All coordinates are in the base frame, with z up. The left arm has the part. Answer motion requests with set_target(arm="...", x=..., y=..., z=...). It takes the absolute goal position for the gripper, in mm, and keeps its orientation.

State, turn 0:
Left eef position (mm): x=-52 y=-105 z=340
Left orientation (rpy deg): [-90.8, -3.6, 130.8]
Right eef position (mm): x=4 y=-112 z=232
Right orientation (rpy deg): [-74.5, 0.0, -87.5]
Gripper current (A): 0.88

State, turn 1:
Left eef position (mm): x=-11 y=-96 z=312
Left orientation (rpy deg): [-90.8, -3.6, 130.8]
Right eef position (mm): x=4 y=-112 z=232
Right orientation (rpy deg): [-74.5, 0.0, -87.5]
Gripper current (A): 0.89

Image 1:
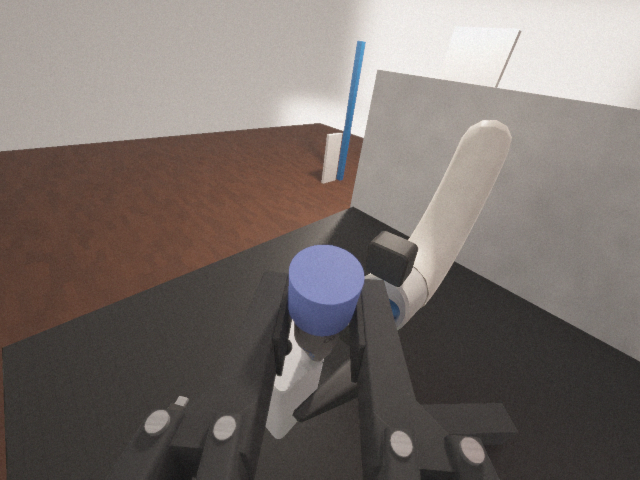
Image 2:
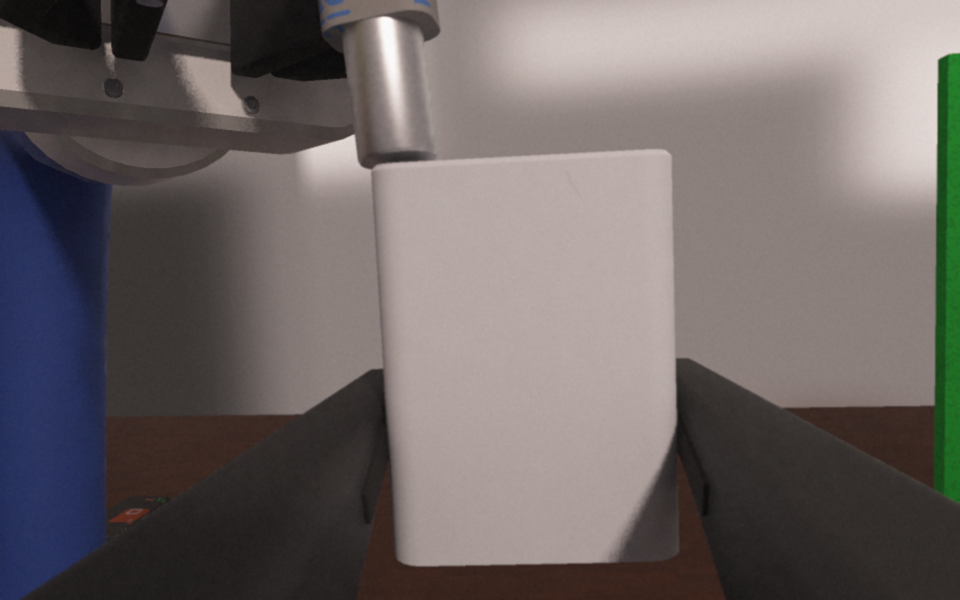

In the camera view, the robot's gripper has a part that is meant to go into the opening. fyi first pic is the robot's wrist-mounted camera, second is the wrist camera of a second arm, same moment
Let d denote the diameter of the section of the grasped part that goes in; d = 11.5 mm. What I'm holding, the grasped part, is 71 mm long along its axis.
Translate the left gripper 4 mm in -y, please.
set_target(arm="left", x=-11, y=-100, z=312)
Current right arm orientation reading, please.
[-74.5, 0.0, -87.5]
